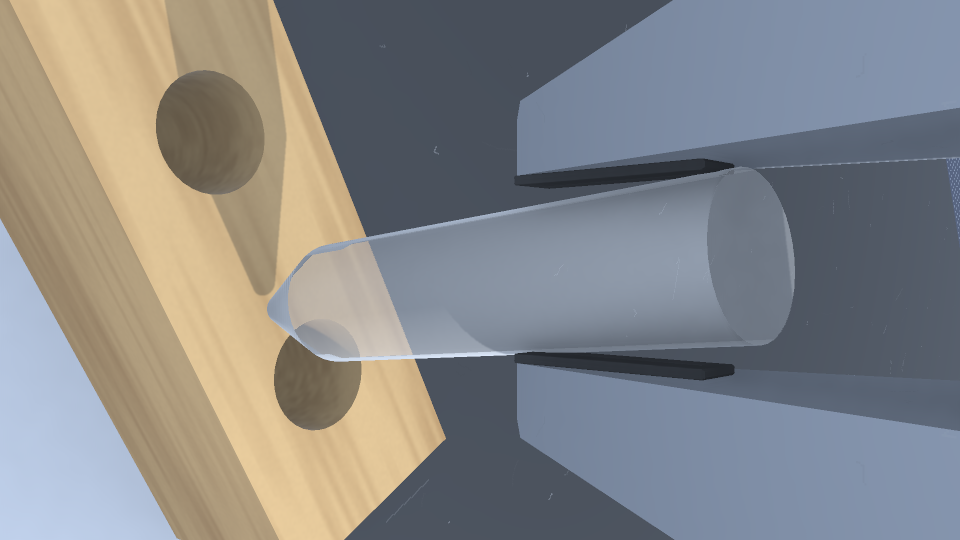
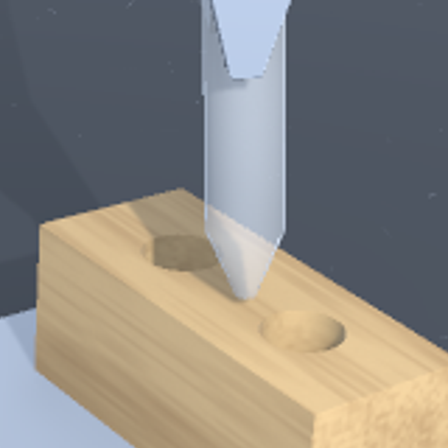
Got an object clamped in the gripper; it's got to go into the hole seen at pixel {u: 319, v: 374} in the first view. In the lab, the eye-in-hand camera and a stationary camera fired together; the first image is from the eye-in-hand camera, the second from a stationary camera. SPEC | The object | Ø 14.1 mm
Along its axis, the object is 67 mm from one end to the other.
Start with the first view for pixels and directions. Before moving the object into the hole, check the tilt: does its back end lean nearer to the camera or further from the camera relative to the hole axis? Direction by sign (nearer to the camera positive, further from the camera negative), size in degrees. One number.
4.2
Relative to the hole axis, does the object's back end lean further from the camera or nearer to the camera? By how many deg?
Nearer, 4.2 deg
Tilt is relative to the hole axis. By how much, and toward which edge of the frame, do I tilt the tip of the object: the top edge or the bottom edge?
4.9° toward the top edge
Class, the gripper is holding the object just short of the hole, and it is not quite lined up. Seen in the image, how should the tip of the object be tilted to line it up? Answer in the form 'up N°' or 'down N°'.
up 4.9°
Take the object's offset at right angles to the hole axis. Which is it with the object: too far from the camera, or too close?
Too close to the camera, 9.9 mm.
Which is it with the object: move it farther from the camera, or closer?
Move it farther from the camera, 9.9 mm.
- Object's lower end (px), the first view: [278, 309]
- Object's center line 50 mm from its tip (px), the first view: [584, 274]
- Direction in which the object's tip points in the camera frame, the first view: [-0.72, 0.09, 0.69]
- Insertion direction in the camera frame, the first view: [-0.76, 0.00, 0.65]
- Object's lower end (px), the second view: [245, 295]
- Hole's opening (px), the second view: [302, 331]
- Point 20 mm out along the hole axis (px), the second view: [312, 228]
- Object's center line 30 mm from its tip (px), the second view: [244, 135]
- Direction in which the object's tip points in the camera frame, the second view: [-0.03, 0.96, 0.28]
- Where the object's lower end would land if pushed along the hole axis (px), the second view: [244, 307]
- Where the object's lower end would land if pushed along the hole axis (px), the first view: [267, 308]
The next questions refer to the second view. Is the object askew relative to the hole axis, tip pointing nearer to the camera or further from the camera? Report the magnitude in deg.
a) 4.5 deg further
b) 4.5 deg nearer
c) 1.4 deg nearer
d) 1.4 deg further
b
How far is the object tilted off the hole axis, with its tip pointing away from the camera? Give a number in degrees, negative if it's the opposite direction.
-4.5
